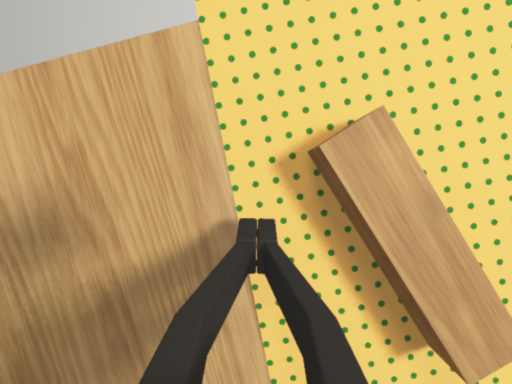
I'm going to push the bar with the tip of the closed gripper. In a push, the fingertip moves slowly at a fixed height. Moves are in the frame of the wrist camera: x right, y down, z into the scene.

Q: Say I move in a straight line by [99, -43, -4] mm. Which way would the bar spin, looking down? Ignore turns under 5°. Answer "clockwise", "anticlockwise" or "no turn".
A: clockwise

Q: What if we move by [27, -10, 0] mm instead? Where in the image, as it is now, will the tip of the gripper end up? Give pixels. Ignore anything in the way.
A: [304, 214]

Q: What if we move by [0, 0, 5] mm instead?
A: [256, 232]

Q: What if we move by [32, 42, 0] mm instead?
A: [314, 309]

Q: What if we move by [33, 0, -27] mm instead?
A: [330, 242]
